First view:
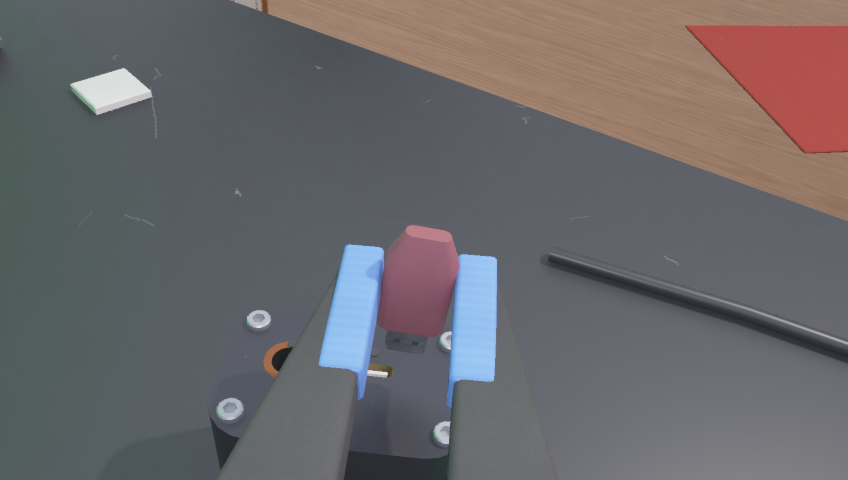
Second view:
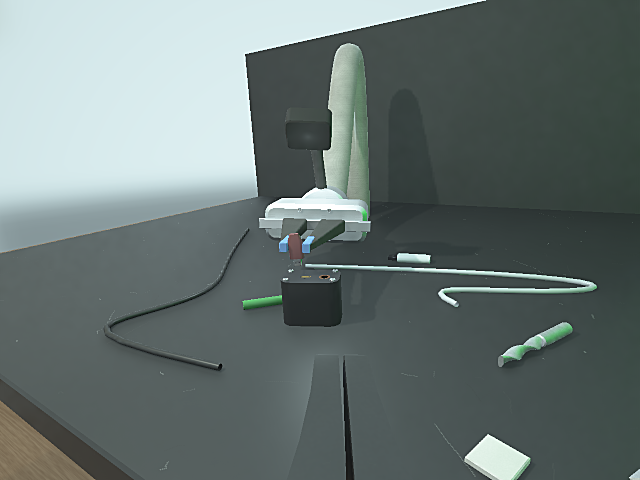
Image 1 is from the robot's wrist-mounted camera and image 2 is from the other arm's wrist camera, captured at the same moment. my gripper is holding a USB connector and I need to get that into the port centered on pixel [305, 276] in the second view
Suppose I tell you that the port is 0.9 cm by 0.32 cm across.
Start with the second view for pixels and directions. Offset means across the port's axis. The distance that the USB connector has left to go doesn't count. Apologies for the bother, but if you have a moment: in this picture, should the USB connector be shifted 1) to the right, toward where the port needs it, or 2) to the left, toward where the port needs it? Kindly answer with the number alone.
1
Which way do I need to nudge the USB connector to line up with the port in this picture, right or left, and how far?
Right, 5.8 mm
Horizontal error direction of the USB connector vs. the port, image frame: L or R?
L
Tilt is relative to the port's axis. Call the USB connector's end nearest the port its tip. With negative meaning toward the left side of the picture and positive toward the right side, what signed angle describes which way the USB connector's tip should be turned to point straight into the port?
-4°
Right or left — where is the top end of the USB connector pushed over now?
It is pushed over to the left.
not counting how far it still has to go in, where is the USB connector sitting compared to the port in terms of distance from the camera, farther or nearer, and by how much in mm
farther, 2.8 mm
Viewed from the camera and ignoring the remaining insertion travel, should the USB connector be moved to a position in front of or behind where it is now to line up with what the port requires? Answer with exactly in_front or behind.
in_front
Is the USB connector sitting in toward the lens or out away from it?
out
